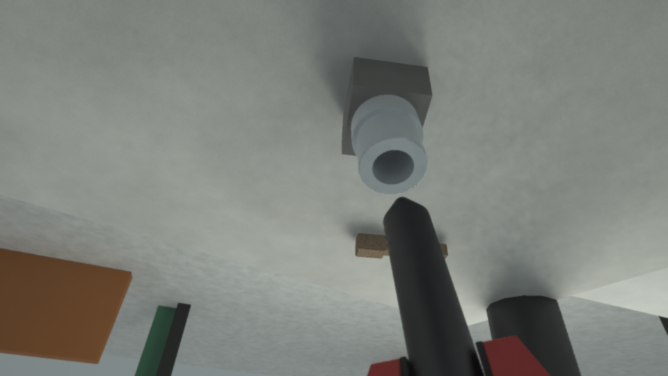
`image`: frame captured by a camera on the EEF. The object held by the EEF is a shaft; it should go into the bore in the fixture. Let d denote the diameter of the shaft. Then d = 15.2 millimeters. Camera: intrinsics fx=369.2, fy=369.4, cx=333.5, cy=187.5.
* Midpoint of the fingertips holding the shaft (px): (443, 357)
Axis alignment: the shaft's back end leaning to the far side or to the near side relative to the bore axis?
Far side
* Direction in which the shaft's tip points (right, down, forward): [-0.02, -0.61, 0.79]
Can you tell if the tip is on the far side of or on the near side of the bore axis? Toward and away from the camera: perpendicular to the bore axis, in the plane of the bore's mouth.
Far side
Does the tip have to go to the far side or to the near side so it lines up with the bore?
Near side
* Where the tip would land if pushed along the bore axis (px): (396, 176)
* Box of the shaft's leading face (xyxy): [394, 196, 408, 207]
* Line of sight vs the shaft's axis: 42°
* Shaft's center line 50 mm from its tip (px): (436, 337)
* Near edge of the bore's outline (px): (389, 150)
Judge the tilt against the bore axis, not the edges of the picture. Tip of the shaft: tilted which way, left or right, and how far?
2° to the left
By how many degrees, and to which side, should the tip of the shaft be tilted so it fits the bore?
2° to the right
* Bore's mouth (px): (393, 167)
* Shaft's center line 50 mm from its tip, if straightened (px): (429, 334)
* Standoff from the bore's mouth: 15.4 mm
